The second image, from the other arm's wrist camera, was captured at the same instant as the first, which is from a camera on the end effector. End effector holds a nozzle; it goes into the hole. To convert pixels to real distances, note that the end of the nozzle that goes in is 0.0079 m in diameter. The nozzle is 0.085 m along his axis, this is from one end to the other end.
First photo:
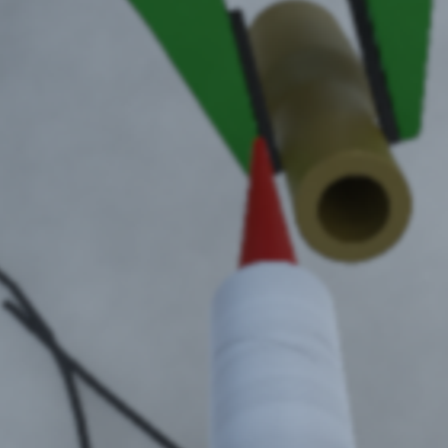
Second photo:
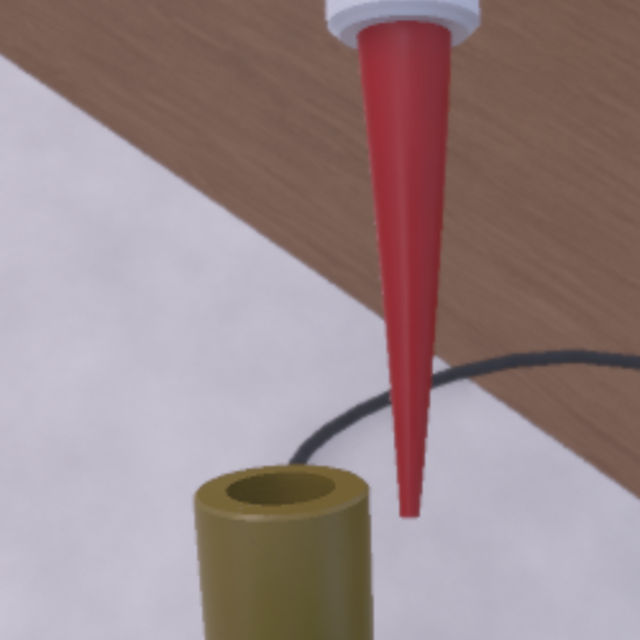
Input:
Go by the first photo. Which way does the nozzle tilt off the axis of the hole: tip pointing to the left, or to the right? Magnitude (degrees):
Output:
right, 4°
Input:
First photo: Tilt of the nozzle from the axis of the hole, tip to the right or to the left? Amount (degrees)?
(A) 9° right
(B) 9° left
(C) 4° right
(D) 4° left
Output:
C
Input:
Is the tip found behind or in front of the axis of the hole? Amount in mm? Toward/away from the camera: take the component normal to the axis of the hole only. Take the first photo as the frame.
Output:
in front, 13 mm
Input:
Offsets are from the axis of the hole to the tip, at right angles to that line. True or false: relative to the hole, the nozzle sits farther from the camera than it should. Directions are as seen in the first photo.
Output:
False
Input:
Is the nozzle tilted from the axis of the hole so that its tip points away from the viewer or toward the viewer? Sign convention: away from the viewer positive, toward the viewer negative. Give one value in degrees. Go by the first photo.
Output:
-9
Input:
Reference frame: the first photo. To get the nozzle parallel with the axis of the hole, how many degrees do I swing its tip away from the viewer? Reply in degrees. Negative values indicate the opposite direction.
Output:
+9
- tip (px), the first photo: (258,142)
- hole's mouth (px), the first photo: (353,209)
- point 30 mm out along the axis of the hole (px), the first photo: (386,297)
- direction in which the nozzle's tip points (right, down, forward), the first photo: [-0.03, -0.28, 0.96]
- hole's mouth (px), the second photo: (280,487)
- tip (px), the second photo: (409,516)
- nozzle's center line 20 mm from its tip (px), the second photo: (409,266)
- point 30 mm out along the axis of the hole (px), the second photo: (261,157)
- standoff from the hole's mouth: 1 mm
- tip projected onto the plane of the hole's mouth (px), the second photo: (409,525)
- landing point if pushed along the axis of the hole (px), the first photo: (258,141)
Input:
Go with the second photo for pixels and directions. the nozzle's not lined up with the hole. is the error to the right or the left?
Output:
to the right
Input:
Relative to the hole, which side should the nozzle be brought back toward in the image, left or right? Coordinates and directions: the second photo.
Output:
Left
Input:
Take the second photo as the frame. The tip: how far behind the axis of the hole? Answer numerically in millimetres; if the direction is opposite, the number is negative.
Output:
-12
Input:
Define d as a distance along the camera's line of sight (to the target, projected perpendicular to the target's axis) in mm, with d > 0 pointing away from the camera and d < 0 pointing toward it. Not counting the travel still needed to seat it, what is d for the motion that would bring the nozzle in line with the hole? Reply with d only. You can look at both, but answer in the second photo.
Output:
12
